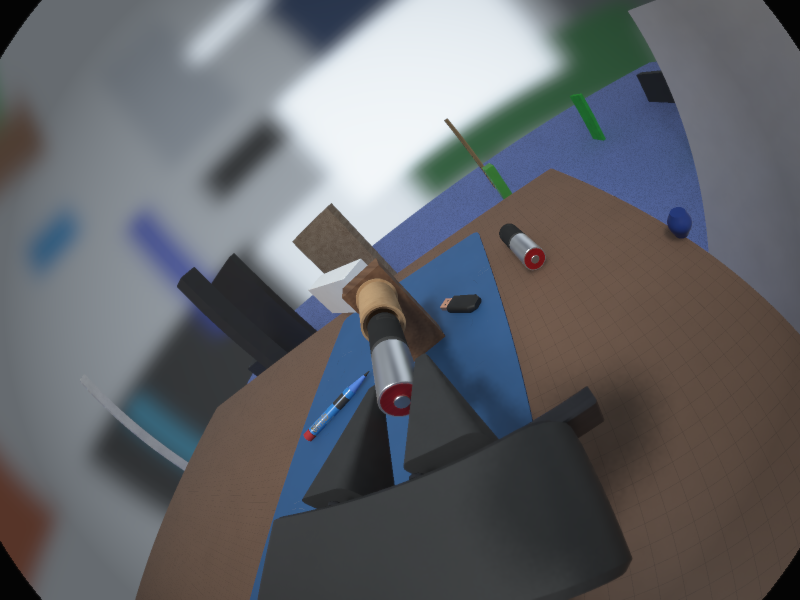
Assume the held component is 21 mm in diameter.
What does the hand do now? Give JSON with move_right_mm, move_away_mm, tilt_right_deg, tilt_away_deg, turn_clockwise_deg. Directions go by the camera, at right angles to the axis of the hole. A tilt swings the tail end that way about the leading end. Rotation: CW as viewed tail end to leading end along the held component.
{"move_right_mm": 0.0, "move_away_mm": -0.5, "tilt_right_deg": 0, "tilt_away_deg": 0, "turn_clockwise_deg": 0}

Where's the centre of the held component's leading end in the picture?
[383, 327]

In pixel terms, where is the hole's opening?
[383, 325]

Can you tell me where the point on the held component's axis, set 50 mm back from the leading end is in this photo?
[395, 373]

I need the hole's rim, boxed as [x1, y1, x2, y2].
[366, 309, 400, 340]

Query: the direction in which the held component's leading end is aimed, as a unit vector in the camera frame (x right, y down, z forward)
[-0.16, -0.37, 0.91]

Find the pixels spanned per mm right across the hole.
1.6

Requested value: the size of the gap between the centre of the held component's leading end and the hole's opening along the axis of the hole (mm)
1 mm

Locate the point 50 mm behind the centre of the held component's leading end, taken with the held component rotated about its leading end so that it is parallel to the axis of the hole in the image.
[395, 373]

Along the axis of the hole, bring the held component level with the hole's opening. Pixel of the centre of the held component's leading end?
[383, 326]
